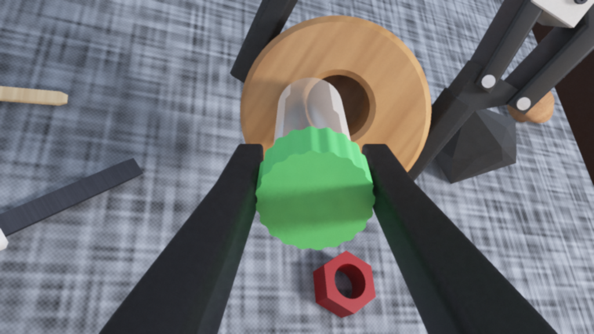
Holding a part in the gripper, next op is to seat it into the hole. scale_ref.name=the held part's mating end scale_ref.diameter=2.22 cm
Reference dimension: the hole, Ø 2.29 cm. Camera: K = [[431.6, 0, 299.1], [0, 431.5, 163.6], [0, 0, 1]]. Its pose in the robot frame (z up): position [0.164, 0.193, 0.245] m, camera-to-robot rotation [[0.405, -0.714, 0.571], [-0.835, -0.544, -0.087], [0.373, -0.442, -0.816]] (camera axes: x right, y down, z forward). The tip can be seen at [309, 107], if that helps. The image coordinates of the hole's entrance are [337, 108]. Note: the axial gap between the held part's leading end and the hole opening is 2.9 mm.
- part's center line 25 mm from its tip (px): [311, 139]
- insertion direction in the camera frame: [0.06, -0.25, 0.97]
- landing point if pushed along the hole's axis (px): [310, 106]
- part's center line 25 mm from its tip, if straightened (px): [306, 117]
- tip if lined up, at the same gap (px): [337, 109]

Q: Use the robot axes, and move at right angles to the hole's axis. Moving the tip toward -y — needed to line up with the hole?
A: yes

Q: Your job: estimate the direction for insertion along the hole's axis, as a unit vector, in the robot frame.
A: [0.75, 0.00, -0.66]

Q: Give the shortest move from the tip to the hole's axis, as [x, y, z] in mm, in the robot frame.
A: [3.2, -8.3, 3.6]

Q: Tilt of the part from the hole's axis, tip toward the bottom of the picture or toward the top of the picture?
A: up

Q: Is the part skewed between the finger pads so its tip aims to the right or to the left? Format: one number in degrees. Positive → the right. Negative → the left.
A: 0.0

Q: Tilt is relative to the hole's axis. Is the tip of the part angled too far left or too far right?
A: Too far left
